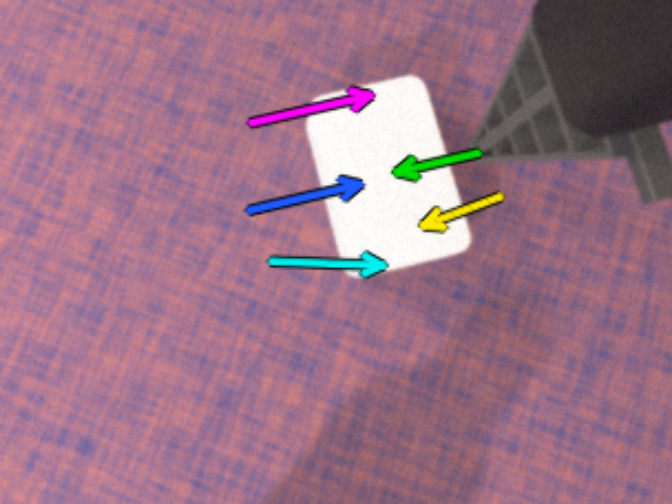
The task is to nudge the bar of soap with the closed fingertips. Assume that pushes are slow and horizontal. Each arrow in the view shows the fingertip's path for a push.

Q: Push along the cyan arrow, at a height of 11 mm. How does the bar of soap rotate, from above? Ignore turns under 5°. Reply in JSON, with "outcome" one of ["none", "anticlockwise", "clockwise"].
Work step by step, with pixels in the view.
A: The push goes from (271, 261) to (382, 265).
In the view, it goes mostly right.
The center of mass is at (383, 178).
The push's line passes below the center of mass.
Pushing right, below the center of mass, turns it counterclockwise.
Answer: {"outcome": "anticlockwise"}
